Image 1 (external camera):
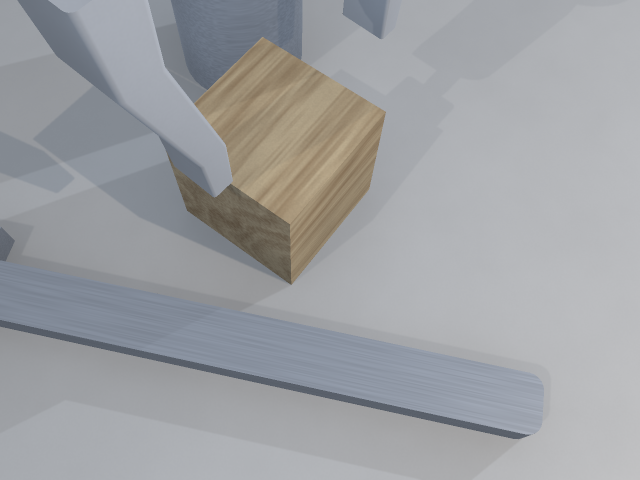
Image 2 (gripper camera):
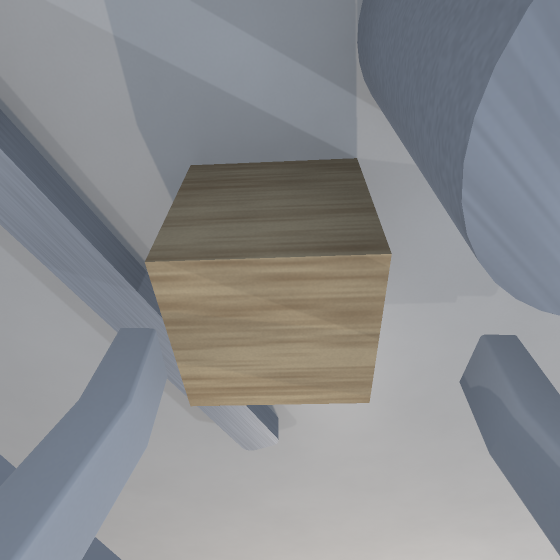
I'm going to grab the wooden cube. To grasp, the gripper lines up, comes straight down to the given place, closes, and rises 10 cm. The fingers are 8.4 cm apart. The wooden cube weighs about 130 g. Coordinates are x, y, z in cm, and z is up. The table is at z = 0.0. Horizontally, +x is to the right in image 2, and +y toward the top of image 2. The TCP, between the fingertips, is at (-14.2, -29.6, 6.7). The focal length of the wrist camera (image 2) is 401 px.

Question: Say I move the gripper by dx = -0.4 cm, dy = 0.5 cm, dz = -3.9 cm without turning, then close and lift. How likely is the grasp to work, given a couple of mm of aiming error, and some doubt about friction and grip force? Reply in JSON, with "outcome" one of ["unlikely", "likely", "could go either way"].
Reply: {"outcome": "likely"}

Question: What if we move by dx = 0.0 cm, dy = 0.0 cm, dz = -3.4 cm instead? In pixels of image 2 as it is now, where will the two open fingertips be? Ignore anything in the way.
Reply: (186, 278) and (433, 283)

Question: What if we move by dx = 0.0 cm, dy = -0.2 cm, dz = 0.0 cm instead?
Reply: (163, 359) and (467, 365)

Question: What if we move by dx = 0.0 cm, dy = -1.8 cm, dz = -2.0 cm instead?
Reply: (186, 345) and (432, 350)

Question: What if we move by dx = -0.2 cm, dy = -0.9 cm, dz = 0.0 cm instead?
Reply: (161, 375) and (453, 380)

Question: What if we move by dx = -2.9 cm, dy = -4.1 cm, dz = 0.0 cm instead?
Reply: (99, 435) and (347, 440)
